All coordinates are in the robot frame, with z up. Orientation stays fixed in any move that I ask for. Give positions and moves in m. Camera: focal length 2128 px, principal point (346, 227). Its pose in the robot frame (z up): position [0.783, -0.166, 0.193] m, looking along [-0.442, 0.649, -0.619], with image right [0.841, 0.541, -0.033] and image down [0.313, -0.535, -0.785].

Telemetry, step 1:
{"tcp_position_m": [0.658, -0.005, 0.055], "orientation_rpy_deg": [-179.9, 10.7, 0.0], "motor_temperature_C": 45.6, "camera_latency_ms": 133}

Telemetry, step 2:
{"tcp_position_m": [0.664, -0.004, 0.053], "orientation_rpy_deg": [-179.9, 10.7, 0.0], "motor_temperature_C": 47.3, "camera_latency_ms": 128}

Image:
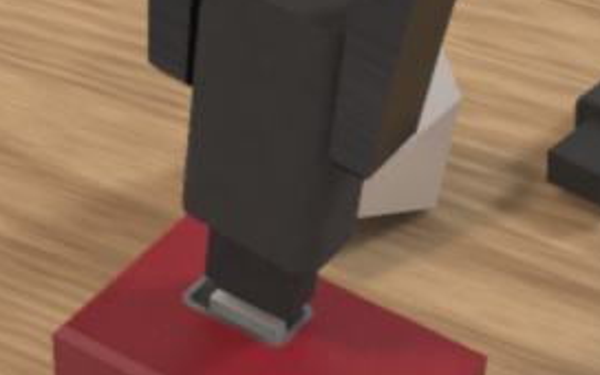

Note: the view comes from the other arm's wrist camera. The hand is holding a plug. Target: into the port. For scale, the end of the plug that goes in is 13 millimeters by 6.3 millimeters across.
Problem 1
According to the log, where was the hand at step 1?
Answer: [0.658, -0.005, 0.055]
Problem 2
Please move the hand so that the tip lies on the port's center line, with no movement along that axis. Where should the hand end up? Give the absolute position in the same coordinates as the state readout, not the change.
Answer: [0.663, -0.005, 0.053]
